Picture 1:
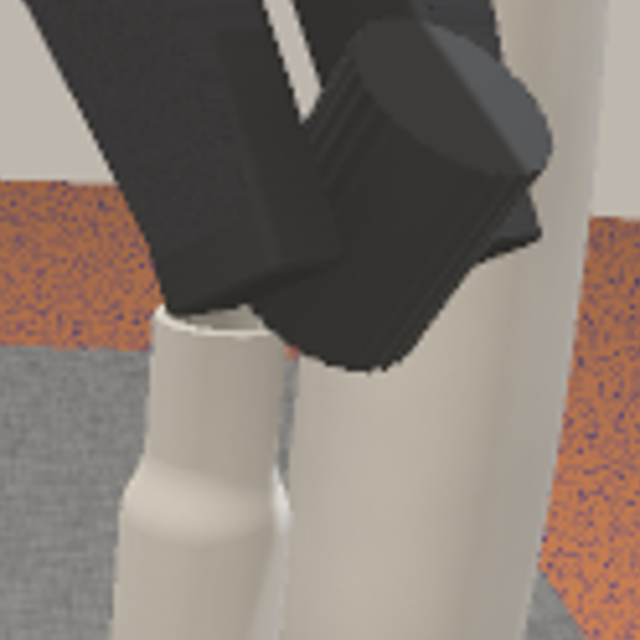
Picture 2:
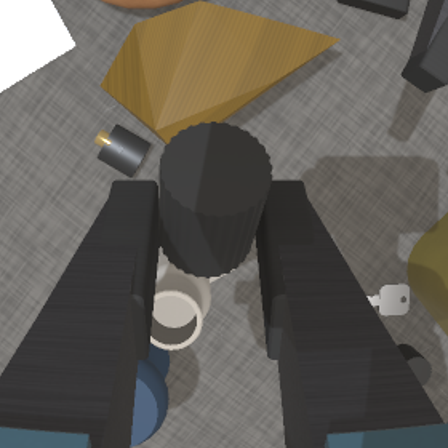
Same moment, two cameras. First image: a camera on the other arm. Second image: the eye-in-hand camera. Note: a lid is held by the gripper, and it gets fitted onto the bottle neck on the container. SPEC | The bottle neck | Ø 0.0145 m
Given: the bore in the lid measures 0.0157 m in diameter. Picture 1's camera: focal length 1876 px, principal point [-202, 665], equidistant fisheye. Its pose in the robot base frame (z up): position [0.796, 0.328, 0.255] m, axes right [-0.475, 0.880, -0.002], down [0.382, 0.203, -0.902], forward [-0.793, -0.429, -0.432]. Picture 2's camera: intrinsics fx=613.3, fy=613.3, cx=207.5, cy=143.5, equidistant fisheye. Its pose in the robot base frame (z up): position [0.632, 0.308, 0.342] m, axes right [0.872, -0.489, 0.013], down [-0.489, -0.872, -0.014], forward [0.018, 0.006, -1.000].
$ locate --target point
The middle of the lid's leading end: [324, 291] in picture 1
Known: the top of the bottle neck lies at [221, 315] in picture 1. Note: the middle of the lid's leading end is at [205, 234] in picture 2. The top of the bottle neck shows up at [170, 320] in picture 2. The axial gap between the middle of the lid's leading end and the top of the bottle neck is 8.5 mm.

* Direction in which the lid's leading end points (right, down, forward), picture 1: [-0.25, 0.52, 0.82]
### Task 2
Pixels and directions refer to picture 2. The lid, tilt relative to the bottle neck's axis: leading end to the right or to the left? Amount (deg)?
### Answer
Left, 4°
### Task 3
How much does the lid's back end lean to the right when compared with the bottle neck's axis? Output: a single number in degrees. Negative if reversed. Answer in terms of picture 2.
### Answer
4
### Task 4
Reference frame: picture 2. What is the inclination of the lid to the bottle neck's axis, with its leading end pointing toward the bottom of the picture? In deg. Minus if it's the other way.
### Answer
35
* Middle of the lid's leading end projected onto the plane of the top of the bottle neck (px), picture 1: [316, 377]
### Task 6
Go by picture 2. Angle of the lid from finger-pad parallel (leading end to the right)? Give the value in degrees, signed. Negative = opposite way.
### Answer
-4
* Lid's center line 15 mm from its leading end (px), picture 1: [396, 182]
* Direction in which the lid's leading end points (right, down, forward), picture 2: [-0.08, 0.58, 0.81]
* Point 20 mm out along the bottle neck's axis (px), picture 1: [233, 131]
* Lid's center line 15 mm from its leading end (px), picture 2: [211, 199]
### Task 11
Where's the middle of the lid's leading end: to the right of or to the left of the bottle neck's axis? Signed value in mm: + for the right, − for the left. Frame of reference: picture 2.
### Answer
8
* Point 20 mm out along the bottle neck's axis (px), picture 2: [166, 347]
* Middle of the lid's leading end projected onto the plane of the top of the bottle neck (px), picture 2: [205, 229]
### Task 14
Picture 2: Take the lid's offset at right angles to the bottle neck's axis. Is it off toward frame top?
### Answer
Yes
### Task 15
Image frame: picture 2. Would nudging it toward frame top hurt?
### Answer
Yes
